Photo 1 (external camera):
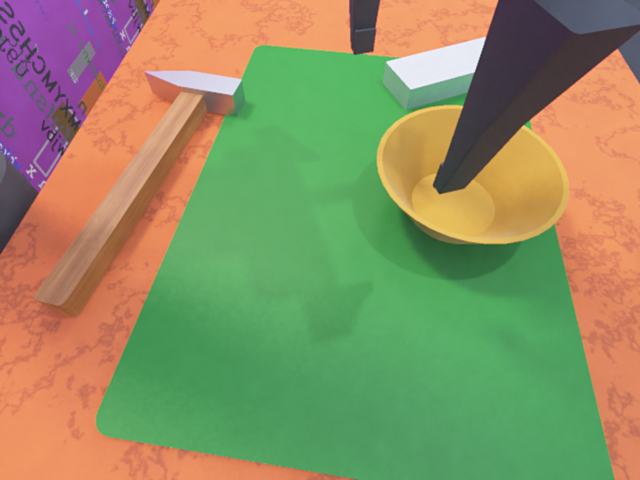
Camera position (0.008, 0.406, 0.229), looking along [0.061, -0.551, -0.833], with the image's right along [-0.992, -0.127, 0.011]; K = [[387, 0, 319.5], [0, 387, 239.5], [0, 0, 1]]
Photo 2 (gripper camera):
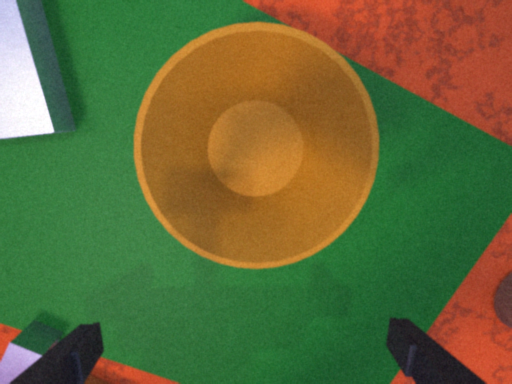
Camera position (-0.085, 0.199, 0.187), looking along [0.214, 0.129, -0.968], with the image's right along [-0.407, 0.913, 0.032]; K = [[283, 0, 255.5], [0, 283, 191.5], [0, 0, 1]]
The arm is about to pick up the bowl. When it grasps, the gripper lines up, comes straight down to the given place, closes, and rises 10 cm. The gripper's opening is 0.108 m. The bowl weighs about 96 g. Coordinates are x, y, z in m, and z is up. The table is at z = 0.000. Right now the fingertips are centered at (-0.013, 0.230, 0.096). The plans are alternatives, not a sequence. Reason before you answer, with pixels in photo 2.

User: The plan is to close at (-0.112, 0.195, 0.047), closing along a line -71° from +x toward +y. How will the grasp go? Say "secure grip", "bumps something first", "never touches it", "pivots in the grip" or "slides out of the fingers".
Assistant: Open fingertips: (142, 47) and (378, 73)
Their height above the table: 0.047 m
Way in: clear.
Between the pads: nothing. They close 0.004 m short of it.
Answer: never touches it

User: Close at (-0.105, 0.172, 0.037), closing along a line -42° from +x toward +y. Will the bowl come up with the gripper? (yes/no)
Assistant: Open fingertips: (115, 104) and (316, 6)
Their height above the table: 0.037 m
Way in: clear.
The fingers overlap it by 0.006 m from their tips.
They meet a corner or a slope.
That's too steep for friction to hold.
Answer: no
